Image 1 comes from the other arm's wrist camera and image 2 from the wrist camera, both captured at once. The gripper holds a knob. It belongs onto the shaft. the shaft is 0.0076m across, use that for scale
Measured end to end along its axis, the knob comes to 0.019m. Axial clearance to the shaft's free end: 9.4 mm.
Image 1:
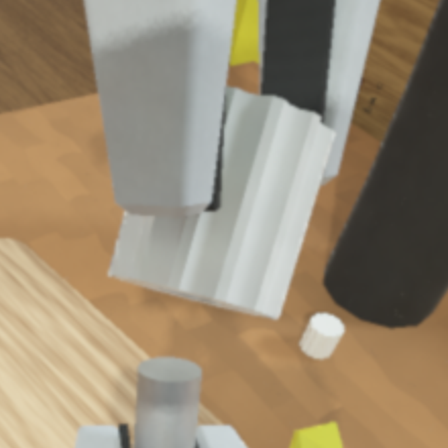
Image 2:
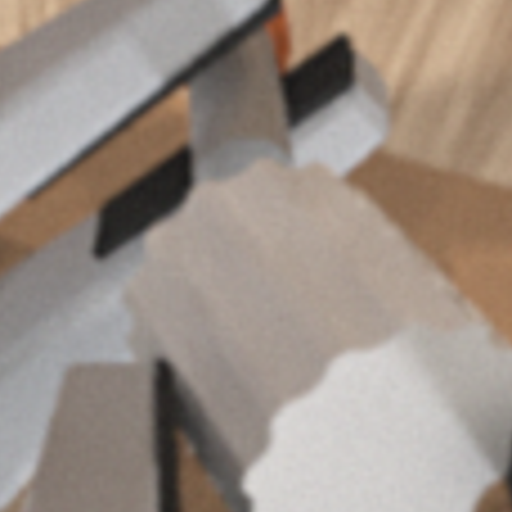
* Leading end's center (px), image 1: (191, 296)
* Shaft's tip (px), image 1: (169, 369)
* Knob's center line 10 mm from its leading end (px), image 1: (216, 206)
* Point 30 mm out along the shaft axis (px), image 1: (189, 92)
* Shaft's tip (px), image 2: (245, 182)
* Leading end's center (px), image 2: (251, 281)
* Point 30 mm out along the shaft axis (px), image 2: (280, 462)
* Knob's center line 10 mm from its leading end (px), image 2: (318, 366)
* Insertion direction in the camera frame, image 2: [0.00, -0.56, 0.83]
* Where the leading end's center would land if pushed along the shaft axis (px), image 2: (242, 208)
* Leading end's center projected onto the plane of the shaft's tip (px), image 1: (184, 374)
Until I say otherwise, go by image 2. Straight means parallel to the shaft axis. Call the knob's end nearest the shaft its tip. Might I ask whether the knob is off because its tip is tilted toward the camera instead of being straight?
Yes
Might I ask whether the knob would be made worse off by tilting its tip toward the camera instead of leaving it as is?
Yes
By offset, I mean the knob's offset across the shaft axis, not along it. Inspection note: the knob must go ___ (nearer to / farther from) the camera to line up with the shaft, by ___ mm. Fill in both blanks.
Nearer to, 2.2 mm
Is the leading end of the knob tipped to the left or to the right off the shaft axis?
Left
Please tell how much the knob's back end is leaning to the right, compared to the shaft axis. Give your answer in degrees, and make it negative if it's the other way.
21
